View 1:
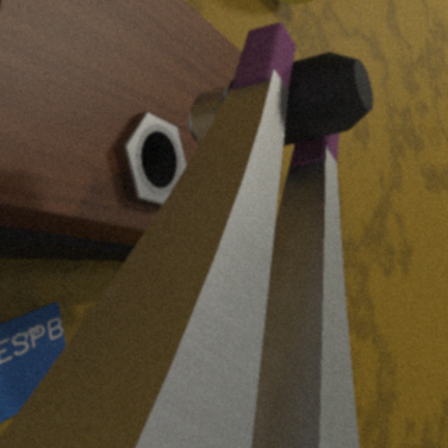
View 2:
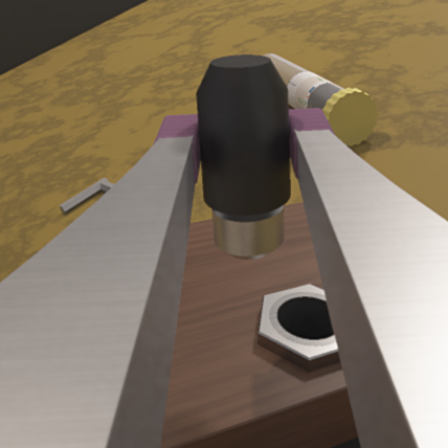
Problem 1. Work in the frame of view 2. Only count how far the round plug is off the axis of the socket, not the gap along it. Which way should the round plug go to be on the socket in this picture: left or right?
right
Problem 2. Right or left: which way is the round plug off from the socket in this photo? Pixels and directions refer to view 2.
It's off to the left.
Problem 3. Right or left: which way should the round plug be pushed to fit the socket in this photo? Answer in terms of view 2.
It should be pushed to the right.
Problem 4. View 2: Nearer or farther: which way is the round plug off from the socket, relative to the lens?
Nearer
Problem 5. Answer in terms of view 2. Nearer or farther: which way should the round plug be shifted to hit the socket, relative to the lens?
Farther
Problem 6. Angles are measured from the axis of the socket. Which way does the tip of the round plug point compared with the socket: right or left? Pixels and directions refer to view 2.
Right
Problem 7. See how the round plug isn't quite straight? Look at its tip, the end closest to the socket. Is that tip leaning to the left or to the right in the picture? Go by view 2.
Right
